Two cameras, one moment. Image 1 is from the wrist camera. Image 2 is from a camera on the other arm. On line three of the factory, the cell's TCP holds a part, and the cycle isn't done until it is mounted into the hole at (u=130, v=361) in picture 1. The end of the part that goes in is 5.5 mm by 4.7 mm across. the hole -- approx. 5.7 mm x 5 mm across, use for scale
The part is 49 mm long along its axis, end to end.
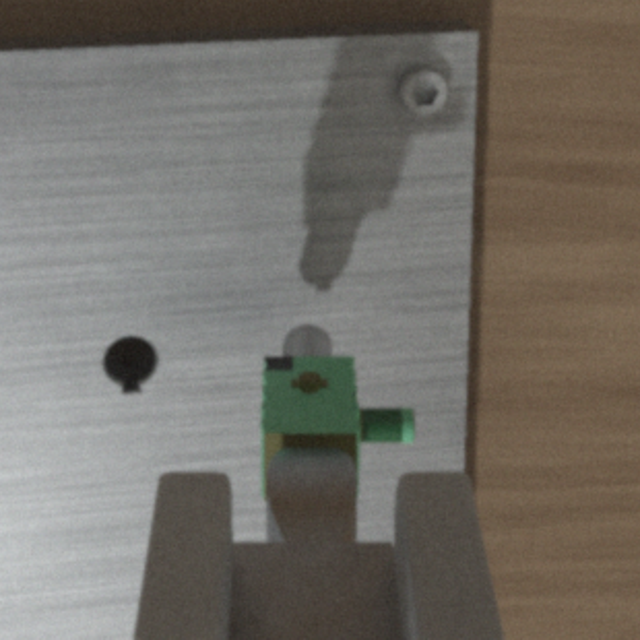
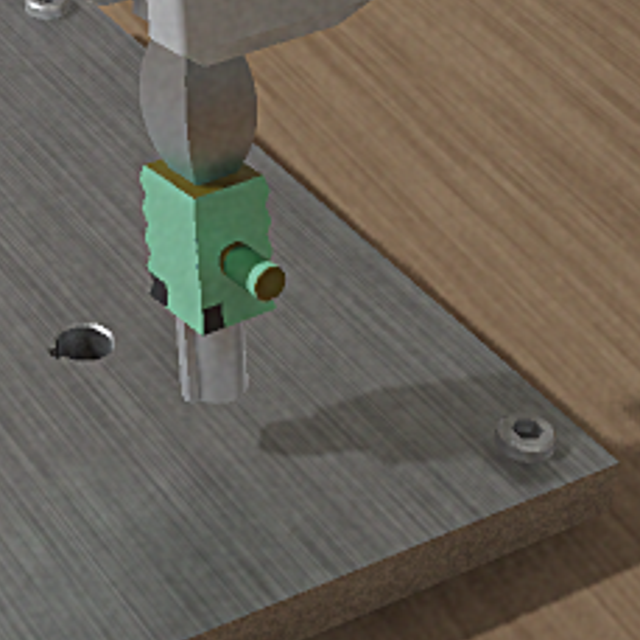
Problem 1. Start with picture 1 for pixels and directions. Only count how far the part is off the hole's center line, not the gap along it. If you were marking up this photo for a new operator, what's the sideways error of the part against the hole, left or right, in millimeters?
Right, 17 mm
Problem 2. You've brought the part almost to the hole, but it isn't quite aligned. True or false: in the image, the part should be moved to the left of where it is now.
True
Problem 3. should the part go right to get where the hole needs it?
no
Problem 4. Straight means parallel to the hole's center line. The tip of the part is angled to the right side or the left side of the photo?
It is angled to the right side.
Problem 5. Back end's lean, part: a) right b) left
b
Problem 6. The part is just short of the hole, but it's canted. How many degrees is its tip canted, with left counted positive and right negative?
-10°
